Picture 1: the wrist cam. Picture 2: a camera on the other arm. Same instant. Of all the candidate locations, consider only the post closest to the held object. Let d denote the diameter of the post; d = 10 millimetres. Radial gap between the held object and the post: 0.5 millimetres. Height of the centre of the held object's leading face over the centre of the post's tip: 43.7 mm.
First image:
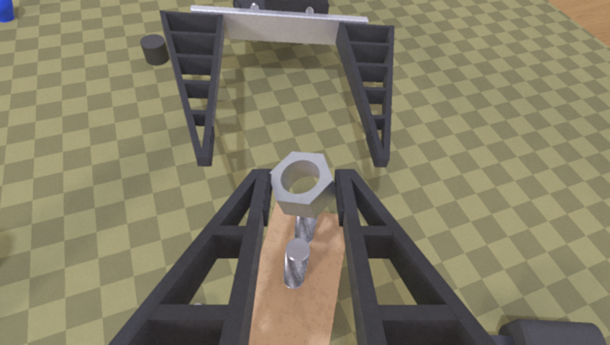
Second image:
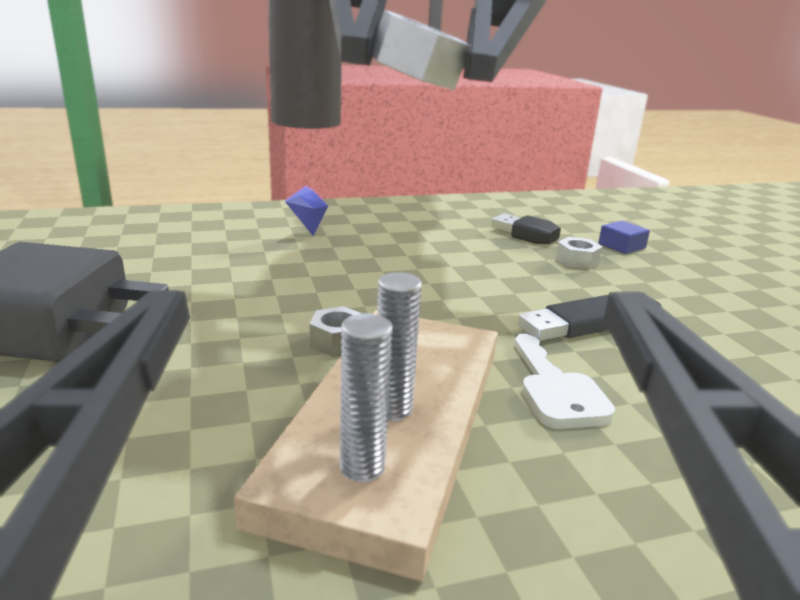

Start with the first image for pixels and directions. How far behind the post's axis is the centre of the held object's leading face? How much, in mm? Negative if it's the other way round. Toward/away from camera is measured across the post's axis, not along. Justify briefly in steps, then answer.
The first image: leading end at [306, 192], post at [297, 248]
The second image: leading end at [411, 72], post at [400, 280]
Let g be the gap along the axis, d the offset away from the first image's camera, and s the offset to the right in the first image
s ≈ 0.1 mm
In the first image it looks 16.2 mm out along the axis: 0.4 g + 0.92 d = 16.2
In the second image it looks 40.4 mm out along the axis: 0.91 g - 0.4 d + 0.08 s = 40.4
Solving: g = 43.8 mm, d = -1.4 mm
Final answer: -1.4

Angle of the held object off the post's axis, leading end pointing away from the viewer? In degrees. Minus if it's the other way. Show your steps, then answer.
Leading end at [306, 192]
10 mm back along its center line: [298, 173]
If it were straight, that would be at [309, 172]
The difference has a component of 1.6 px toward the viewer
At about 3.06 px/mm, that's 1.6 / 3.06 = 0.5 mm
Its tail end leans asin(0.5 / 10) = 3° that way, so its leading end points away from the viewer
Final answer: 3

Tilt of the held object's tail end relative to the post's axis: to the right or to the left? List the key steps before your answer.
Leading end at [306, 192]
10 mm back along its center line: [298, 173]
If it were straight, that would be at [309, 172]
The difference has a component of 11.0 px to the left
At about 3.74 px/mm, that's 11.0 / 3.74 = 2.9 mm
Its tail end leans asin(2.9 / 10) = 17° that way, so its leading end points to the right
Final answer: left
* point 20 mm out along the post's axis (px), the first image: [301, 225]
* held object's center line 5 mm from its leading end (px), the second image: [421, 46]
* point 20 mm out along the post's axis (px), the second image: [404, 192]
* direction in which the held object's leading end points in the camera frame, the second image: [-0.34, 0.84, 0.41]
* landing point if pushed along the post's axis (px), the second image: [400, 278]
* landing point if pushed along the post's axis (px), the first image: [297, 251]

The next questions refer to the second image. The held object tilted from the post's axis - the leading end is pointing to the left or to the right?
left

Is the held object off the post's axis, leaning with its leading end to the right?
no

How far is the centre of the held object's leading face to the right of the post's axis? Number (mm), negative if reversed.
0.1
